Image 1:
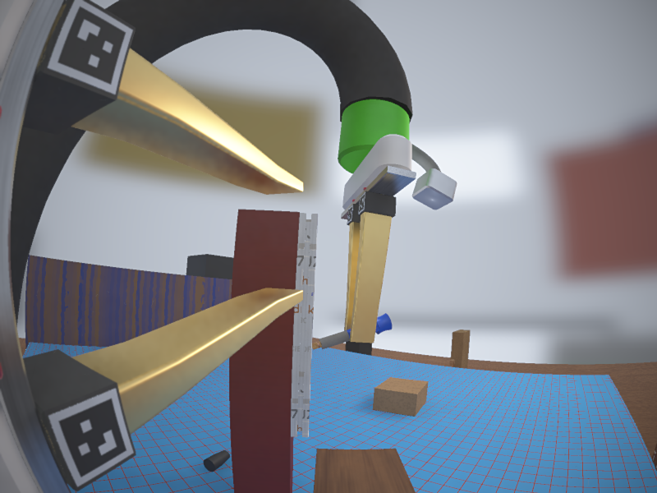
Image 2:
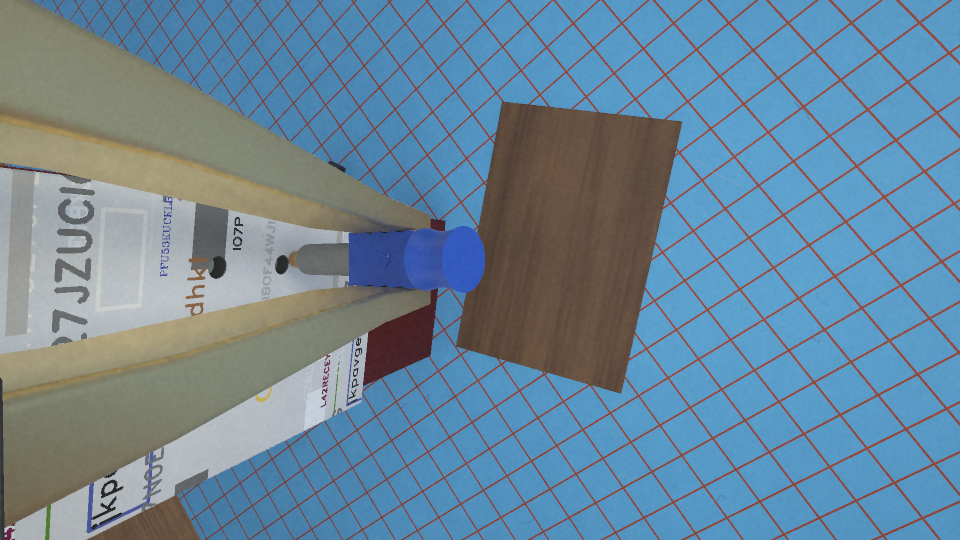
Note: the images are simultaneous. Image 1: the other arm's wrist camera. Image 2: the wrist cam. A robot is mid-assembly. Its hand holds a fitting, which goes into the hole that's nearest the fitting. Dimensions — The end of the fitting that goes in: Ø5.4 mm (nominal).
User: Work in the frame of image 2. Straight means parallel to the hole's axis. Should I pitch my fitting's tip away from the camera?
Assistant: No.
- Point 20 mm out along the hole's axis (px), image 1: [334, 343]
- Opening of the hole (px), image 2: [282, 264]
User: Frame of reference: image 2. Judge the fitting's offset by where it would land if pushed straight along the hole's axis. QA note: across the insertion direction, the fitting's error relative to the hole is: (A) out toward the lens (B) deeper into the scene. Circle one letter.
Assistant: B
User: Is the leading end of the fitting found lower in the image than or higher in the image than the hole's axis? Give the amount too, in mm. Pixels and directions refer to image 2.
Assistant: Higher, 2.3 mm
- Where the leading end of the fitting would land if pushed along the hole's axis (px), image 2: [290, 258]
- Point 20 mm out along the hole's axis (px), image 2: [336, 273]
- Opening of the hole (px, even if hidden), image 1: [310, 342]
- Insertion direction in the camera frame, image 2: [-0.93, -0.14, 0.34]
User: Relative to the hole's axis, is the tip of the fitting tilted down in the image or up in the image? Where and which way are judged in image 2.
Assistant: Down
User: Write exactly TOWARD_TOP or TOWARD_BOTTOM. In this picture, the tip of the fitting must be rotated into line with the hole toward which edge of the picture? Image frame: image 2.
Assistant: TOWARD_TOP
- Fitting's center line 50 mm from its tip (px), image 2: [406, 259]
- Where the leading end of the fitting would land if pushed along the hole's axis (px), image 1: [309, 346]
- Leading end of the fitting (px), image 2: [295, 259]
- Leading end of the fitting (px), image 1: [312, 346]
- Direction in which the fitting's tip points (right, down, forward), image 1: [-0.94, 0.24, -0.24]
